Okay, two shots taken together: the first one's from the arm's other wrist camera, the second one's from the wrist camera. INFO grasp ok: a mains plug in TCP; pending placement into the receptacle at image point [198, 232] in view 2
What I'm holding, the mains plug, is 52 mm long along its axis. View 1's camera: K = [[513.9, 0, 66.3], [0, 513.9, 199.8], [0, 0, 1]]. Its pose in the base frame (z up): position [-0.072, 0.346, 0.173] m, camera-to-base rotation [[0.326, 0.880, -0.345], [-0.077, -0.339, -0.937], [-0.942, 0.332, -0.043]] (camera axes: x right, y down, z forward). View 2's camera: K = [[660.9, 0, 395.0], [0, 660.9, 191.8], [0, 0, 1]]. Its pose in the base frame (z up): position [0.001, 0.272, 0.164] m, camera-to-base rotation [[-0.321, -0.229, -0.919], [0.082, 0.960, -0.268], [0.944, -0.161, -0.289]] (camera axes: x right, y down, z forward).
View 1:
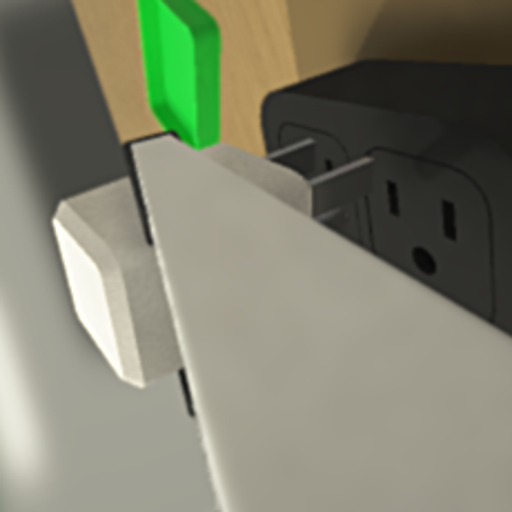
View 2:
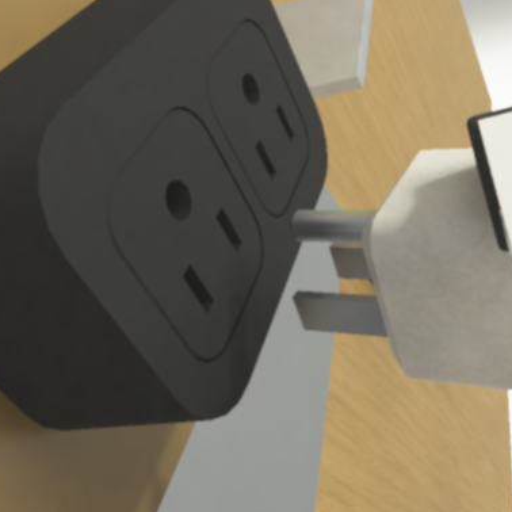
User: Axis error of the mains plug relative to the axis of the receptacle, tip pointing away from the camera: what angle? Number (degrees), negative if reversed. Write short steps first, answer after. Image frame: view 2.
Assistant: If it were straight, the mains plug would be seen about 65° from end-on
It's seen about 59° from end-on
Its rear end leans 65 - 59 = 6° nearer to the camera, so its tip points further from the camera
Answer: 6
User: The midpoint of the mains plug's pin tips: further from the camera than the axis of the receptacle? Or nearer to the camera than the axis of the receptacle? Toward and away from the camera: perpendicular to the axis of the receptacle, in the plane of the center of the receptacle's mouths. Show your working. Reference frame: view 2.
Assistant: View 2: tip at [308, 257], receptacle at [198, 232]
View 1: tip at [340, 188], receptacle at [421, 233]
Let g be the gap along the axis, d the offset away from view 2's camera, and s the offset downward in view 2
s ≈ 6.2 mm
In view 2 it looks 15.3 mm out along the axis: 0.83 g + 0.55 d - 0.02 s = 15.3
In view 1 it looks -12.5 mm across the axis (down is positive): -0.96 d - 0.29 s = -12.5
Solving: g = 11.2 mm, d = 11.1 mm
Answer: further
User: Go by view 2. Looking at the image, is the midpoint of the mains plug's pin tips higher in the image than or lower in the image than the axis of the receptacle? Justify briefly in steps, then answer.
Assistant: Tip at [308, 257], receptacle at [198, 232]
Gap along the axis ≈ 11.1 mm
Pushed straight in, it lands at [244, 266]
Its miss has a component of 41.3 px toward the bottom of the picture
Scale that way ≈ 6.65 px/mm
Offset = 41.3 / 6.65 = 6.2 mm
Answer: lower
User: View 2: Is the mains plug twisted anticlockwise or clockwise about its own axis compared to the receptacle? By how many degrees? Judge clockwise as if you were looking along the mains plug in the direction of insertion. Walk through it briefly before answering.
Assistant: Across its tip, its midline runs from [293, 212] to [322, 299]
Matched to the receptacle, that would run from [289, 216] to [325, 294]
So it's rolled about 7° clockwise
Answer: 7° clockwise
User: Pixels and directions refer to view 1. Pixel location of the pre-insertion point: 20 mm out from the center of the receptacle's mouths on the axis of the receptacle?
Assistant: [321, 270]
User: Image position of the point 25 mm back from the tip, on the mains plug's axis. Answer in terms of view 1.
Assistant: [227, 236]
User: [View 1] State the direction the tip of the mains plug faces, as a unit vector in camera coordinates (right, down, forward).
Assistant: [0.91, -0.34, 0.23]
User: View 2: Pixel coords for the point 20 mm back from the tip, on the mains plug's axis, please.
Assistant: [430, 261]
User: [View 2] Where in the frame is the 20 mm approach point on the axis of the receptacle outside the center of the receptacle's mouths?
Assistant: [326, 210]
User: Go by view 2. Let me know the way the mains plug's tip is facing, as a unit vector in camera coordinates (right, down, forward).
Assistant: [-0.91, 0.01, 0.40]
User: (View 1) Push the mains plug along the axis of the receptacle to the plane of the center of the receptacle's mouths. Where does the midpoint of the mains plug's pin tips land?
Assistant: [394, 169]
